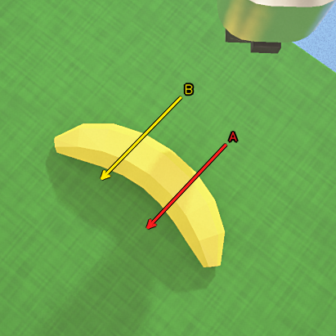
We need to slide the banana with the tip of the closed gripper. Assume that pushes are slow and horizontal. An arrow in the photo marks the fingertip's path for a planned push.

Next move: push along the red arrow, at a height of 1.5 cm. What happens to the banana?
It slides, and turns clockwise by about 45° (seen from above).
